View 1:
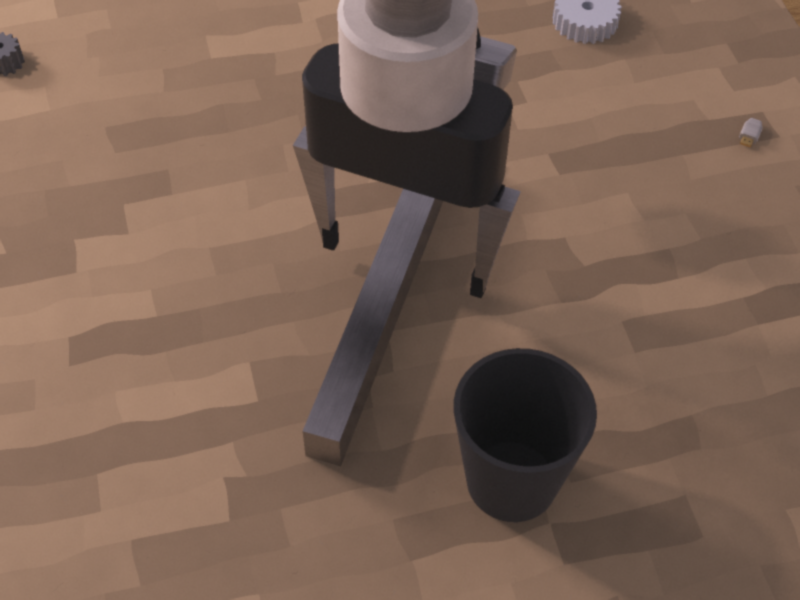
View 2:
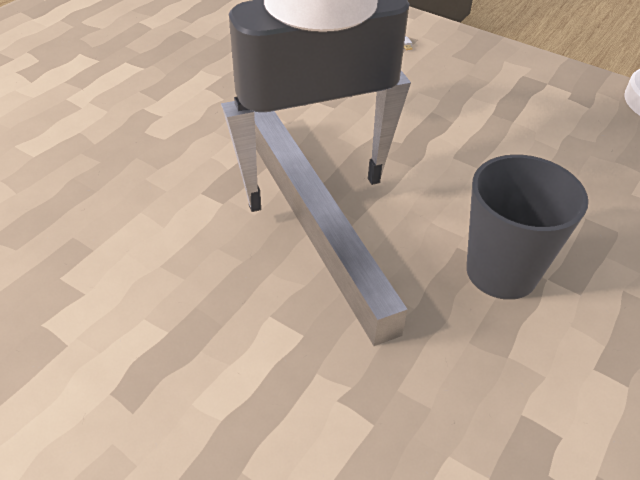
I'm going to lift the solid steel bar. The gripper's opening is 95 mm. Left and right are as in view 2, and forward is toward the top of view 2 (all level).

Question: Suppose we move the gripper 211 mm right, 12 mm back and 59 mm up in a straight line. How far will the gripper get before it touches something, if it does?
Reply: About 36 mm
